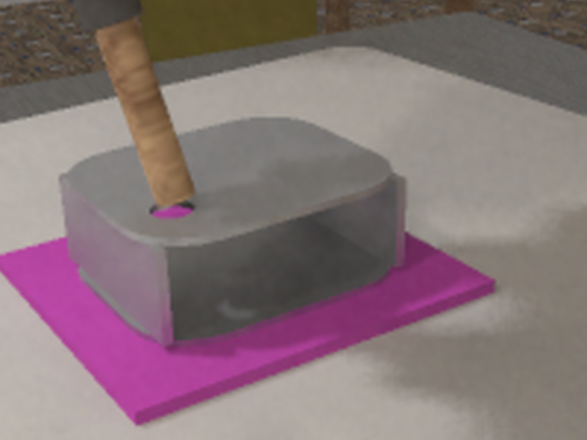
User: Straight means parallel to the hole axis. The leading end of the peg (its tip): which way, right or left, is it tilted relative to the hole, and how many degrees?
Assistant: Right, 14°

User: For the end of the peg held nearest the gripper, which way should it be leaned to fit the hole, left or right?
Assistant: right

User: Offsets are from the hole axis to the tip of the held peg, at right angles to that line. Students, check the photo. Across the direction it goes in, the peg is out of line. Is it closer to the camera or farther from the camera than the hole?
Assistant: Farther

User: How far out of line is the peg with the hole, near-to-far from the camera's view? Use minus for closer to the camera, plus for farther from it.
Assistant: +3.3 mm

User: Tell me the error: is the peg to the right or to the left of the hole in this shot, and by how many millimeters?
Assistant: To the right, 1.3 millimeters

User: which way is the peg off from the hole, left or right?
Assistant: right

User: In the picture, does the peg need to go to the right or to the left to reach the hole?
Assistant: It needs to go to the left.

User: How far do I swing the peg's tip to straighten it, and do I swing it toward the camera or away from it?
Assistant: 8°, away from the camera
